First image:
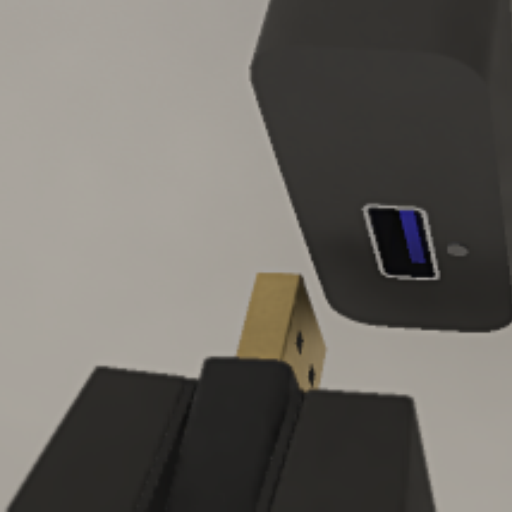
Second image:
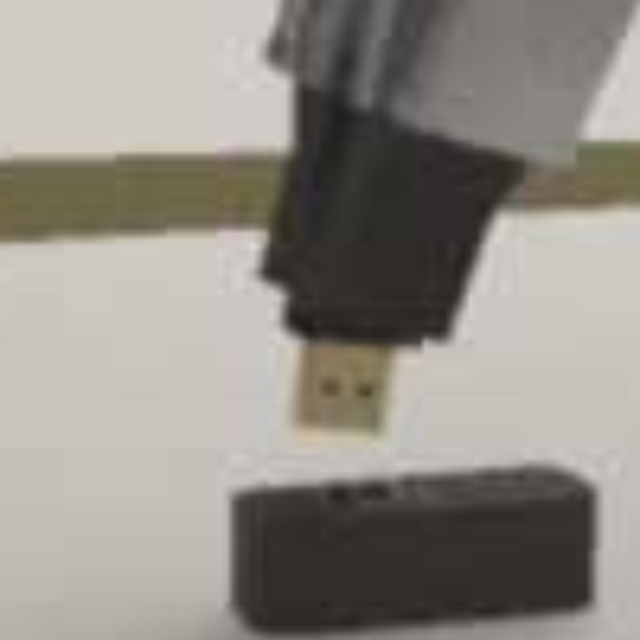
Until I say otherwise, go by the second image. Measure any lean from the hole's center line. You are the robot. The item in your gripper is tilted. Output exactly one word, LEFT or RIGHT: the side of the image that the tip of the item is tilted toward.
LEFT

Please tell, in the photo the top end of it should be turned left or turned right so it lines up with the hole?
left

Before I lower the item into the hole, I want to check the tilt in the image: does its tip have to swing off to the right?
Yes

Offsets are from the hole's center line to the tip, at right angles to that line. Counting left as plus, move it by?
-5.1 mm

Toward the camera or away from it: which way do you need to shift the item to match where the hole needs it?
Toward
